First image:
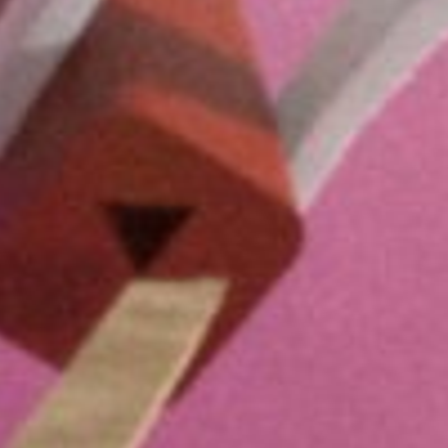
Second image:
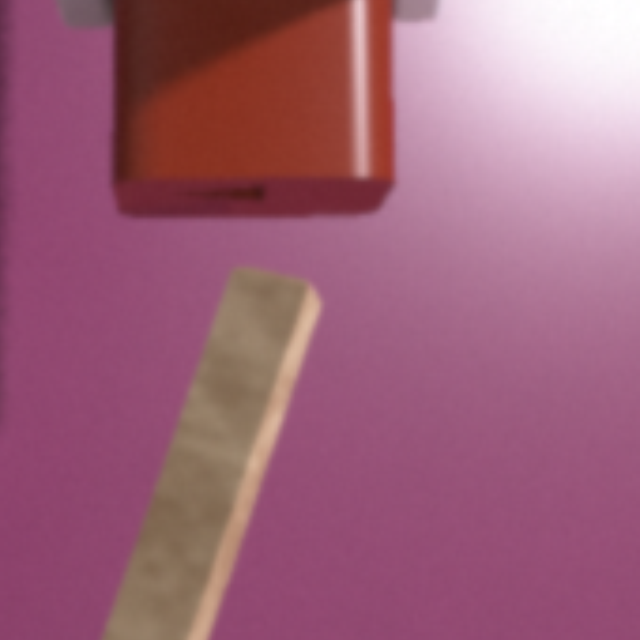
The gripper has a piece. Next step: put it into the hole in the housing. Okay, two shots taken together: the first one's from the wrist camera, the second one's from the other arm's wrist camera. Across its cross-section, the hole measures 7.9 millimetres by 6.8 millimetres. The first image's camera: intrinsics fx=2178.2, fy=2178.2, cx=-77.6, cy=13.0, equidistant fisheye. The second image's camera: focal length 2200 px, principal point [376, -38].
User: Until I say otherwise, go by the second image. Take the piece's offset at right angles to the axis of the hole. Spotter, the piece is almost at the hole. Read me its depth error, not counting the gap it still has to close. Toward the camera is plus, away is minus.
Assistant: -1 mm
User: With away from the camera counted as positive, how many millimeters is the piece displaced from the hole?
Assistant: 1 mm
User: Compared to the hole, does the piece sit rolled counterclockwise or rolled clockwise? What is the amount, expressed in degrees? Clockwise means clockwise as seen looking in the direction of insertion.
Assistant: counterclockwise, 11 degrees
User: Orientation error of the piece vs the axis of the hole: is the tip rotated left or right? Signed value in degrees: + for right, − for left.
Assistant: 20
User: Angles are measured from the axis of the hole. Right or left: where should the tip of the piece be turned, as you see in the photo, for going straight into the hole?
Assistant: left
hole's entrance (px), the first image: [144, 230]
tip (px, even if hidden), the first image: [183, 306]
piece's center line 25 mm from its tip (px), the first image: [109, 421]
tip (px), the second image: [289, 280]
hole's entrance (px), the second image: [233, 193]
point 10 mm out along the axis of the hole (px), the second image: [234, 332]
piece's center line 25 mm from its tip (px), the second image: [172, 620]
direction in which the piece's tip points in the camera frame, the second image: [0.32, -0.91, 0.27]
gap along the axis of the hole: 6 mm
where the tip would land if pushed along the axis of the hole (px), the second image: [288, 195]
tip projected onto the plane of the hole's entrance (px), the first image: [177, 267]
